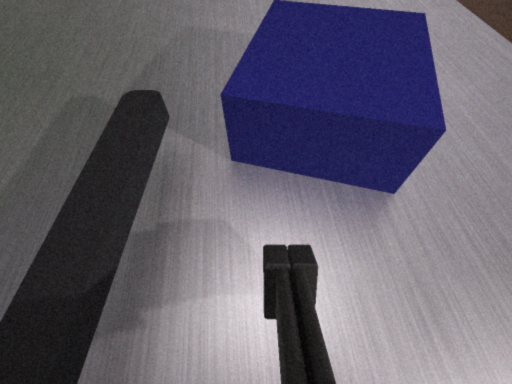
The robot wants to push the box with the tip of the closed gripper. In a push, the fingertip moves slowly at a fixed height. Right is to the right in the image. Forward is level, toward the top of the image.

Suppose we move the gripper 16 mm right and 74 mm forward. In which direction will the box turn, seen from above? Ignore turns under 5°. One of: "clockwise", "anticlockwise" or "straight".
straight

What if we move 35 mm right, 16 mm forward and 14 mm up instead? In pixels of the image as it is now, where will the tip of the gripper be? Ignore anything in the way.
[375, 220]

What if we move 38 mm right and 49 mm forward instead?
[352, 174]
